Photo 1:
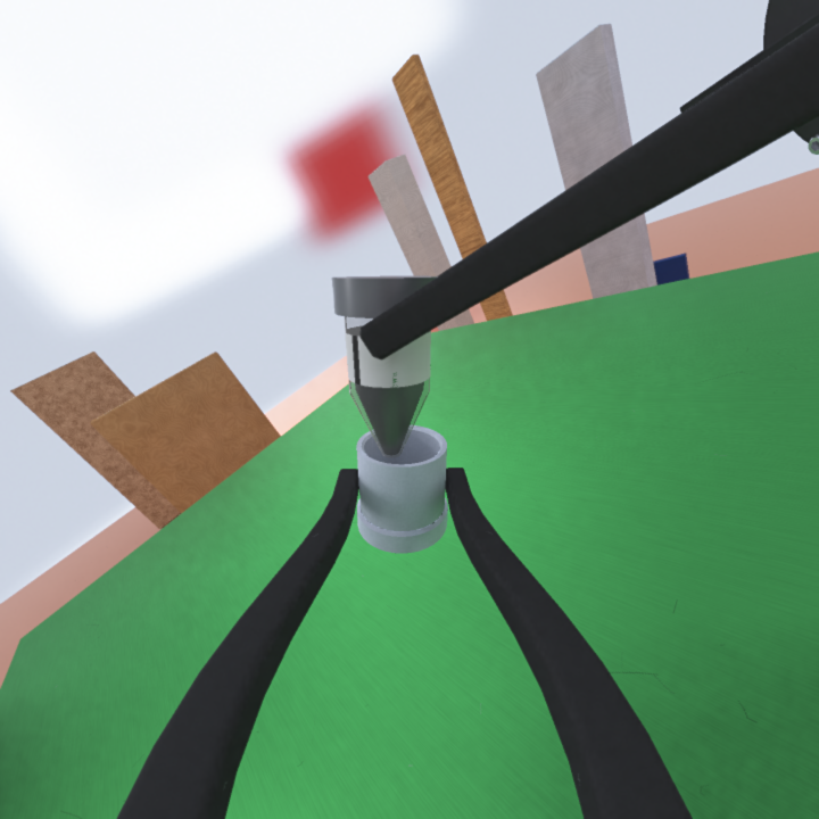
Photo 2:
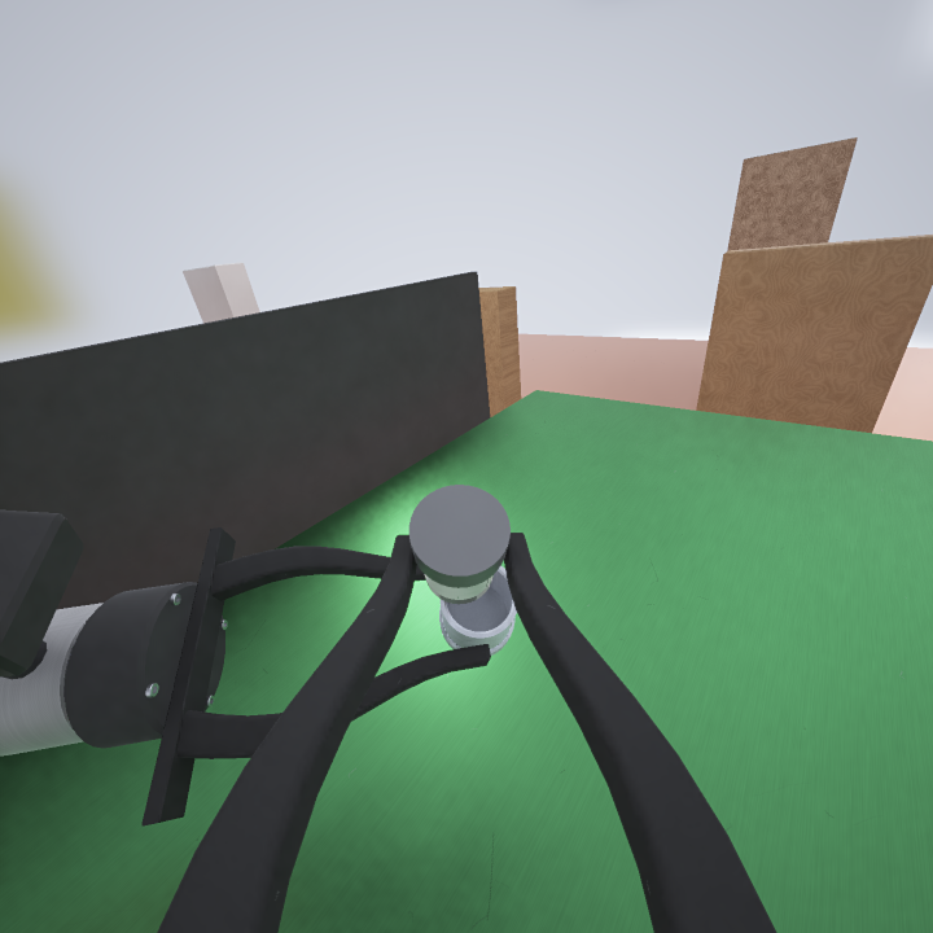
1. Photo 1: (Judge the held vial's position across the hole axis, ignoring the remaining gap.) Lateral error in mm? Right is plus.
-3.9 mm
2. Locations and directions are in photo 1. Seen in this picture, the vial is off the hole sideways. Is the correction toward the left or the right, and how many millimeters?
Toward the right, 3.9 mm
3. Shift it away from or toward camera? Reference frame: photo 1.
Away
